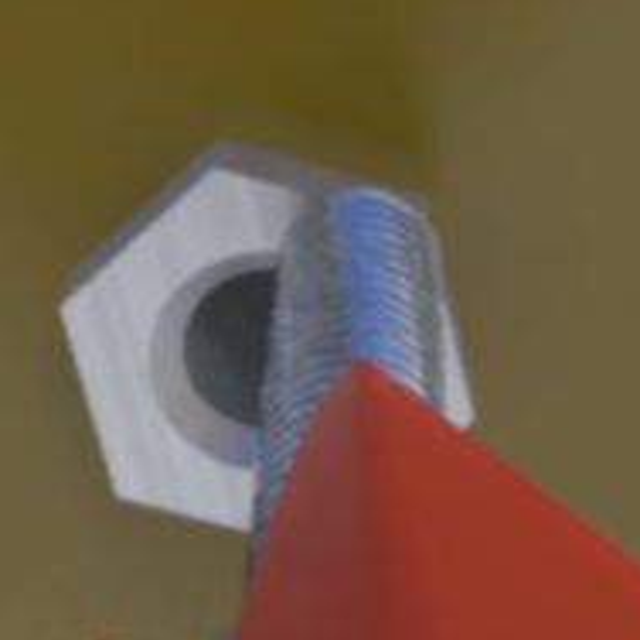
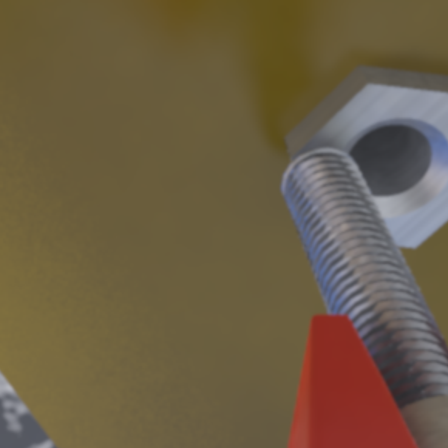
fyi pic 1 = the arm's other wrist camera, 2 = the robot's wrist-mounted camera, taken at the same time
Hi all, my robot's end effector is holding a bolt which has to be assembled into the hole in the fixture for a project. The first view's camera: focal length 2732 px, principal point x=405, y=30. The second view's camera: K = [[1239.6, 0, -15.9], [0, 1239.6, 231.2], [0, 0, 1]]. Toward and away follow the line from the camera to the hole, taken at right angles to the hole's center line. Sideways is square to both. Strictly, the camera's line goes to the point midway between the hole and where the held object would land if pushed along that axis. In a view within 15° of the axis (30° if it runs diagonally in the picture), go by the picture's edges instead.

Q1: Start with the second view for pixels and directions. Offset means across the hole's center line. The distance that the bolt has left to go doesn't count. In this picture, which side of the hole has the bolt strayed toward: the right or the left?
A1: It has strayed toward the left.
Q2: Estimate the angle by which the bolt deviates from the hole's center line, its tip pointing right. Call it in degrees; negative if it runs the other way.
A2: -1
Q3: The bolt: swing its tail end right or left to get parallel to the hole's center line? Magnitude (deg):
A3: left, 1°
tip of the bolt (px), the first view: x=359, y=259
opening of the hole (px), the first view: x=268, y=363
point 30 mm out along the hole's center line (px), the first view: x=242, y=619
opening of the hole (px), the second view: x=392, y=169
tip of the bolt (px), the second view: x=319, y=179
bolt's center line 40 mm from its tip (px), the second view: x=410, y=386
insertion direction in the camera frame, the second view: [0.02, -0.56, 0.83]
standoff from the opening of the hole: 1.8 mm
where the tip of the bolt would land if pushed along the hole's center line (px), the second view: x=316, y=172
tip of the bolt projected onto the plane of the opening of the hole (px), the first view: x=360, y=247
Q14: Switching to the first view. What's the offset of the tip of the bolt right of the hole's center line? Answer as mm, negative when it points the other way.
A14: 5.1
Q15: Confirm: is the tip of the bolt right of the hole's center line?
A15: yes
